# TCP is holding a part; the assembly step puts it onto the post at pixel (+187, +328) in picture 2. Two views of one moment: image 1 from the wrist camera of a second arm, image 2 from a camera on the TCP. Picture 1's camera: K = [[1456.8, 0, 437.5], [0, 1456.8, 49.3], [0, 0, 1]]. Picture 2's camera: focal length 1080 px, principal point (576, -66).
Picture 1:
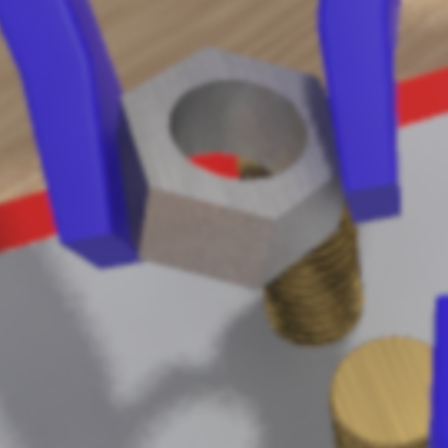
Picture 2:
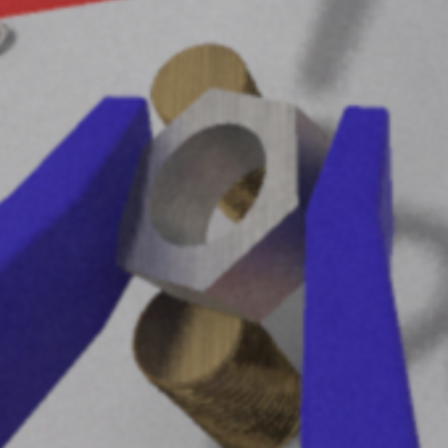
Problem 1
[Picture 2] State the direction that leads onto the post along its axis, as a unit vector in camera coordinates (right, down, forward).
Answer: [0.03, 0.63, 0.78]

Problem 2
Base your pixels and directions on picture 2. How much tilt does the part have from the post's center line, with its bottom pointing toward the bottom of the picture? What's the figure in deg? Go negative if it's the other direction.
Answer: -2.2

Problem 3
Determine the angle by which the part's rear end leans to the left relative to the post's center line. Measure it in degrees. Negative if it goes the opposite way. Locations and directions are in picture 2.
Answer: 15.3

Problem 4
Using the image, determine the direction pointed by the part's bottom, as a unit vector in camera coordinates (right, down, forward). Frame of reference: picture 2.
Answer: [0.30, 0.57, 0.77]

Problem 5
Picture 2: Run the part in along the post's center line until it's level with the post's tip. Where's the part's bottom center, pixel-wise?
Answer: (273, 240)

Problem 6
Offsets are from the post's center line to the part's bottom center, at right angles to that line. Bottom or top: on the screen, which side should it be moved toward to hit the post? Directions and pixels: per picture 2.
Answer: bottom

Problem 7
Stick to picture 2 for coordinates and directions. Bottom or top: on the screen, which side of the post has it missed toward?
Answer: top

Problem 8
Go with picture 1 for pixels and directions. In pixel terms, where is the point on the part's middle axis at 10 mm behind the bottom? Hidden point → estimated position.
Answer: (238, 129)

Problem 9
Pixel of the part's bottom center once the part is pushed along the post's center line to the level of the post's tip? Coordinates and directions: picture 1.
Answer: (230, 233)

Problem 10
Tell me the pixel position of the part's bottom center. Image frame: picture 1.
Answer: (223, 202)

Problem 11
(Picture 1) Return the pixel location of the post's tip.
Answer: (292, 149)

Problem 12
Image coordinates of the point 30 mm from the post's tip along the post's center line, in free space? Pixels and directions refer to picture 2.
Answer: (73, 201)

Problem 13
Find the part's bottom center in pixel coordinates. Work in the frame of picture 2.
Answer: (261, 221)

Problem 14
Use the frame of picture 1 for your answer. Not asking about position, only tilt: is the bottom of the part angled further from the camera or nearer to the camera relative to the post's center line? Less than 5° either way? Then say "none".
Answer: none
